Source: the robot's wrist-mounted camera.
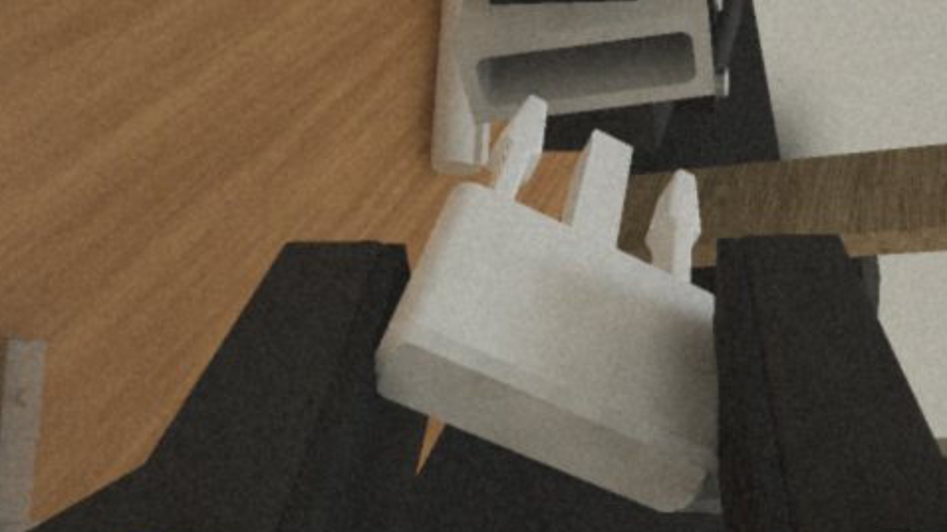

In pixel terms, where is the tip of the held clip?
(604, 153)
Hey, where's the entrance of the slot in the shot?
(586, 70)
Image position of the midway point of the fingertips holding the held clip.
(566, 320)
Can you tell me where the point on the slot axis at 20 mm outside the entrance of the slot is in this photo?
(583, 178)
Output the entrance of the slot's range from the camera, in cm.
10.7 cm
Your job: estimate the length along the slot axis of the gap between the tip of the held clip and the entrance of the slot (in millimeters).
7 mm
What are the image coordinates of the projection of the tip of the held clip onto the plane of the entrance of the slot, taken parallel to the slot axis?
(604, 118)
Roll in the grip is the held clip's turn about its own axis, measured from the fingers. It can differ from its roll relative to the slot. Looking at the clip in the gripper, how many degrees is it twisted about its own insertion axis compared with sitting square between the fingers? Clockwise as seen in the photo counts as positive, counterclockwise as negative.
28.1°
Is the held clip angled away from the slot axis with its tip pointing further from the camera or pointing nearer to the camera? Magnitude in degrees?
Further, 6.6°
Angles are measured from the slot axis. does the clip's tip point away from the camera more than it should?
yes
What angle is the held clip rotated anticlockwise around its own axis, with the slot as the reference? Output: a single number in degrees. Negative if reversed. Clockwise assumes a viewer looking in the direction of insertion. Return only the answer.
-34.8
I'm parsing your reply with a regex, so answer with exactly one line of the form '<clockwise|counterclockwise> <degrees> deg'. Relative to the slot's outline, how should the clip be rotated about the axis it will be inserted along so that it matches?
counterclockwise 34.8 deg
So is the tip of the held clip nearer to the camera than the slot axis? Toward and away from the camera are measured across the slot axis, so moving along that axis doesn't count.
No
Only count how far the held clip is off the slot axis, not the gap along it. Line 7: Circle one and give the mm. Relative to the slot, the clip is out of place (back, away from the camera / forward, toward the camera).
Back, away from the camera, 6 mm
